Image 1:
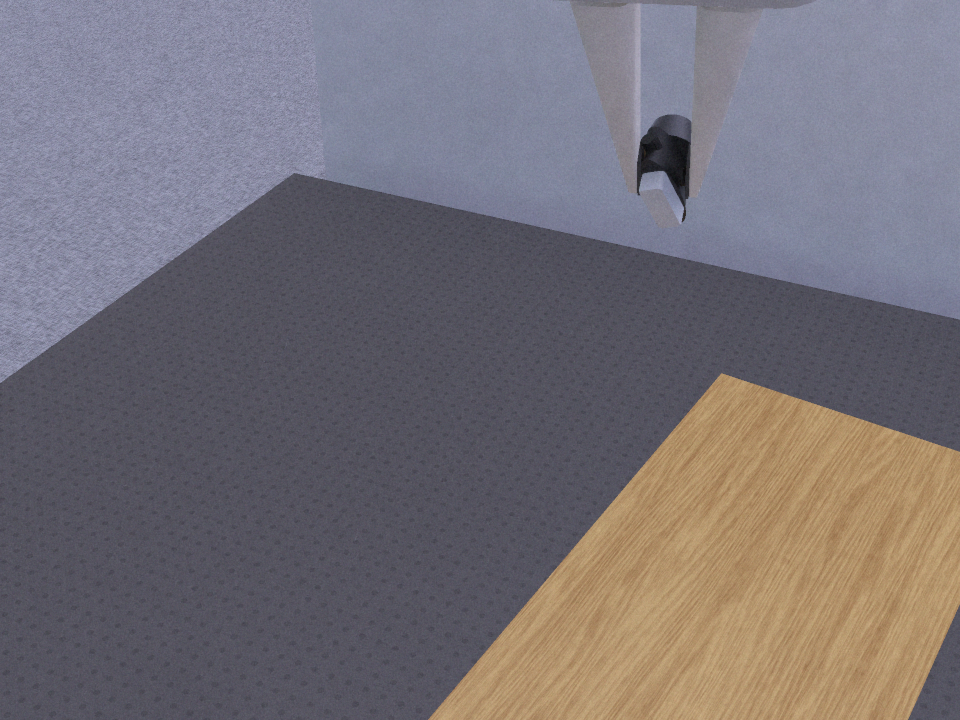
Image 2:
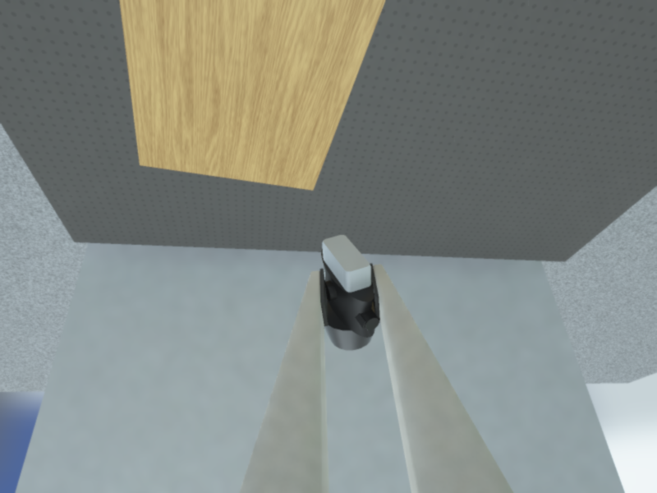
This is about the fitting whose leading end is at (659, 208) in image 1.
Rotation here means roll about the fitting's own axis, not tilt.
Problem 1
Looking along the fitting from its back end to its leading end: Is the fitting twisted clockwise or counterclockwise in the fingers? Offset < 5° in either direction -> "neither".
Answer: Clockwise
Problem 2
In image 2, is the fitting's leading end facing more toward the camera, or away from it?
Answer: Toward
